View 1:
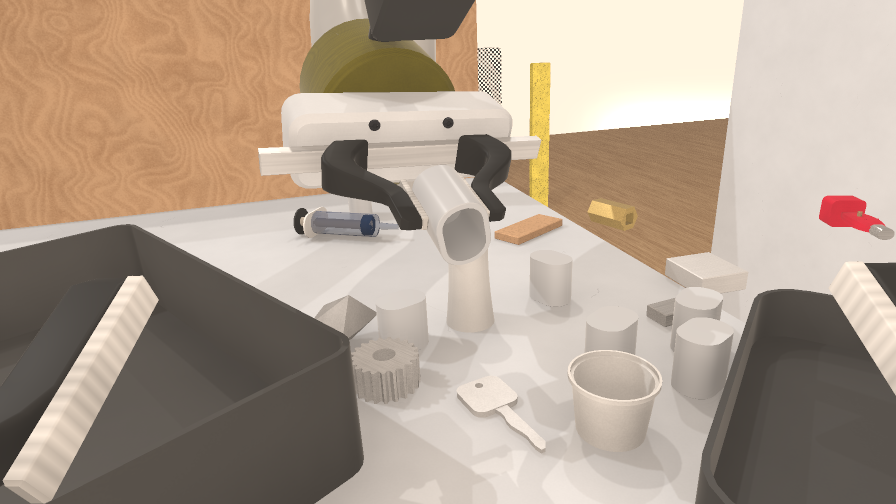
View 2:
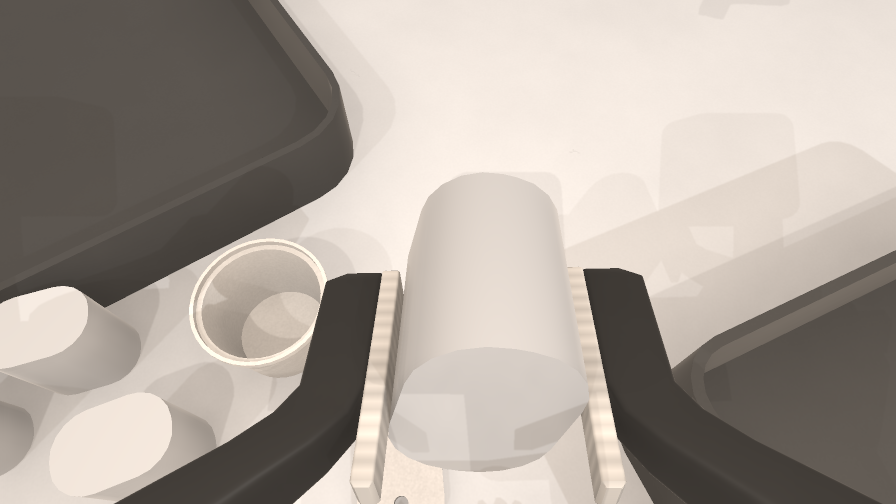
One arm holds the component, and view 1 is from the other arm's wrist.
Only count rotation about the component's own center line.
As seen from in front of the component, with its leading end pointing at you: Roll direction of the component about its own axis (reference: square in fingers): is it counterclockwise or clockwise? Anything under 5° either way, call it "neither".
counterclockwise

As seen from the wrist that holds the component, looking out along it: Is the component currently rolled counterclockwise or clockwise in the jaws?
clockwise

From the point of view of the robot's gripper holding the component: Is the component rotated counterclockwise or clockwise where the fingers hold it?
clockwise
